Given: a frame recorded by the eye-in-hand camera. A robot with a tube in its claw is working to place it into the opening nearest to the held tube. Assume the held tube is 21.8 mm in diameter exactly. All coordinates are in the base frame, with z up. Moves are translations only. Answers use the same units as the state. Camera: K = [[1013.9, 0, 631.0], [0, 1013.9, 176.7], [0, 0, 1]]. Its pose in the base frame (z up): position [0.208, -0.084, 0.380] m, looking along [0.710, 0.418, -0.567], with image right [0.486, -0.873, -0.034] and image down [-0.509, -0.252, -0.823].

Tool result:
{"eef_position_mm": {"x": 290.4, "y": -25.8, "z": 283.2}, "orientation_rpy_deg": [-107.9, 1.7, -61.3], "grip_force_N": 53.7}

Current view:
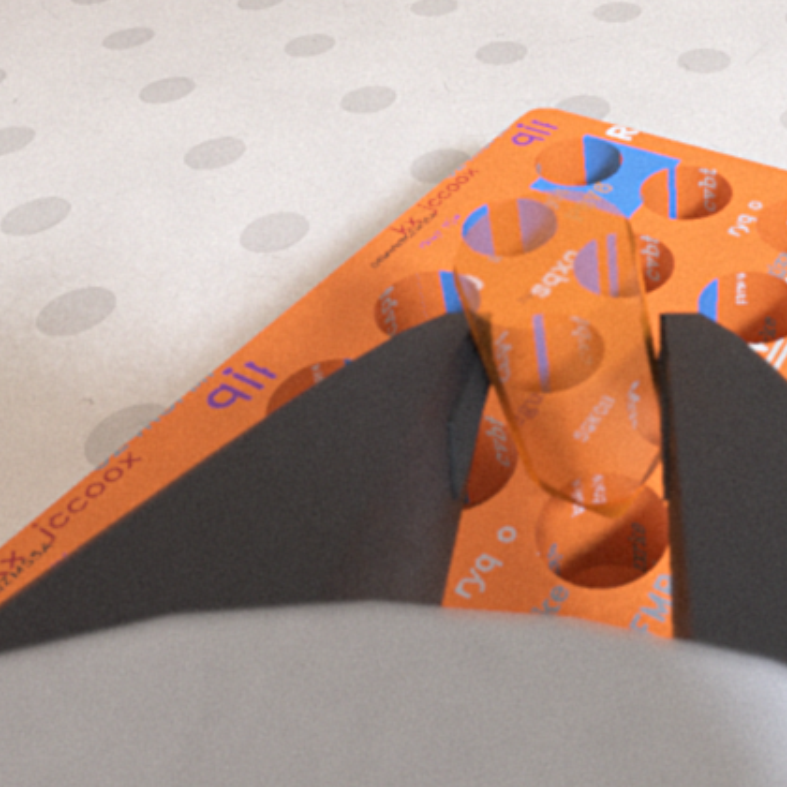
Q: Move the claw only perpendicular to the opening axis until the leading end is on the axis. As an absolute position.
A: {"x": 291.6, "y": -22.7, "z": 283.2}
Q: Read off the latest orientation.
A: [-107.9, 1.7, -61.3]
